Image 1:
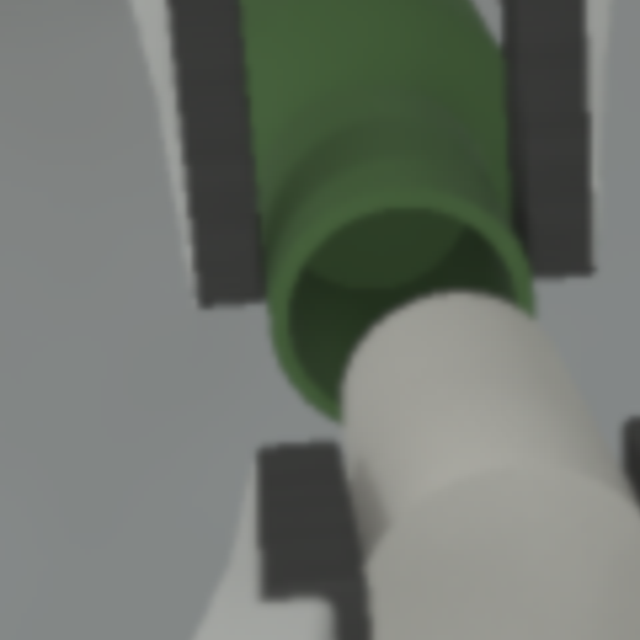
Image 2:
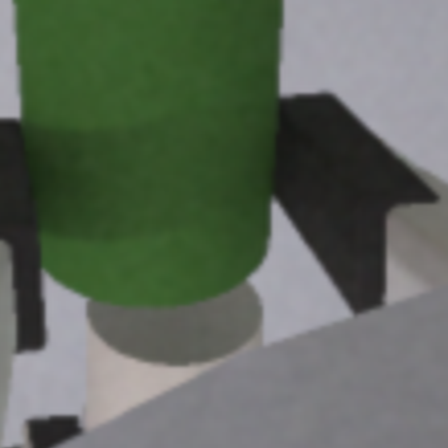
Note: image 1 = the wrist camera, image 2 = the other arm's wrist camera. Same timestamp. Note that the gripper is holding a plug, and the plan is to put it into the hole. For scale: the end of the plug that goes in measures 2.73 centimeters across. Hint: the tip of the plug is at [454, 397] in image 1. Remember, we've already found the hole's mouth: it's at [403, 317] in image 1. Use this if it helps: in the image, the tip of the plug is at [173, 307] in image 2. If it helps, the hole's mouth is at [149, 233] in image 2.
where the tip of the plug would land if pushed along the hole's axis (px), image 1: [437, 339]
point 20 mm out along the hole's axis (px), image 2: [149, 343]
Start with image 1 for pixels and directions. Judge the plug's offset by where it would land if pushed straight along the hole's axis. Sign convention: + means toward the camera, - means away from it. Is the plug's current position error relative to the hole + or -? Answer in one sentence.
The error is -.
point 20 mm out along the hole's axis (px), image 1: [421, 388]
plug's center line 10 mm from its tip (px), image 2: [173, 358]
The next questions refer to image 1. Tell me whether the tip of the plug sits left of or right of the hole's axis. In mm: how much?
right, 3 mm
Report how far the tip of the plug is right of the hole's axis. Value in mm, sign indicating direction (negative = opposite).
3
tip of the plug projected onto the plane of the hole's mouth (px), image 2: [174, 216]
